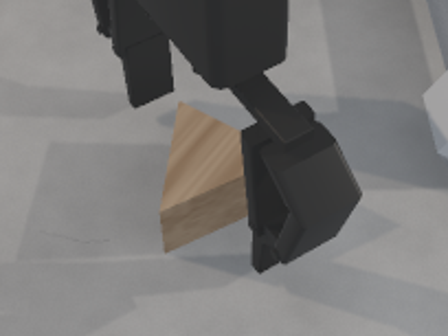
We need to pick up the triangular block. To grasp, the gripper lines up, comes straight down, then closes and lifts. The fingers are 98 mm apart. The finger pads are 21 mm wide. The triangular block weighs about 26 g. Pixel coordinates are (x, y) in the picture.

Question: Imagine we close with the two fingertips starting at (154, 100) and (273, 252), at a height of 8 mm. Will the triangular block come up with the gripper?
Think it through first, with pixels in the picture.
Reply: Way in: clear.
The fingers overlap it by 22 mm from their tips.
Width at the pads: 48 mm
Once gripped, the pads press on it head-on.
Weight: about 26 g
Center of mass: (210, 176), 8 mm horizontally from the middle of where it's gripped
The pads can hold that.
Answer: Yes
